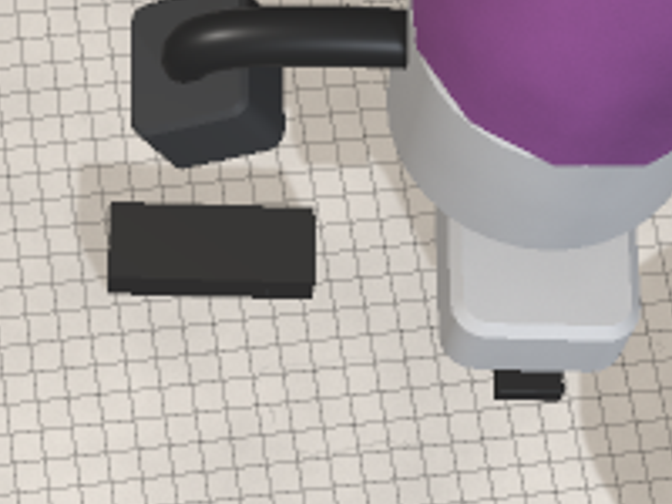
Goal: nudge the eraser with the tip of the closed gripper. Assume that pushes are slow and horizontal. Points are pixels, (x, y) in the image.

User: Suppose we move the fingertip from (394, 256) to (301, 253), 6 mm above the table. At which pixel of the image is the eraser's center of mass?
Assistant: (210, 250)

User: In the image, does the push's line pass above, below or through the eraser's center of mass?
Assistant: Through it

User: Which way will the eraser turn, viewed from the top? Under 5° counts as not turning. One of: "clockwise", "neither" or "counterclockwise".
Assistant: neither
